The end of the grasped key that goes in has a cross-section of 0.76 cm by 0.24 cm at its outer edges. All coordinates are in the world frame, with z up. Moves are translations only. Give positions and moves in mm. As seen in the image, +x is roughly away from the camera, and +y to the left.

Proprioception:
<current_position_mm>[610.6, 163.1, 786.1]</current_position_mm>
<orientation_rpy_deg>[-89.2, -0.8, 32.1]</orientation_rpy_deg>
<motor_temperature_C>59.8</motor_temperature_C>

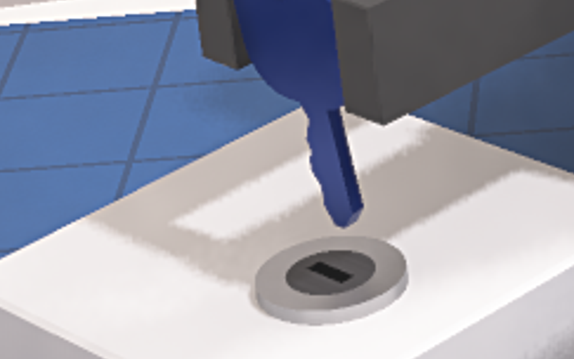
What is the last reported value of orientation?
[-89.2, -0.8, 32.1]
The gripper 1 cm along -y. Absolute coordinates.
[610.6, 153.1, 786.1]
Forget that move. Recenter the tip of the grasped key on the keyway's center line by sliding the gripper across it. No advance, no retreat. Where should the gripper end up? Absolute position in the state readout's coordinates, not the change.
[608.4, 166.7, 786.1]
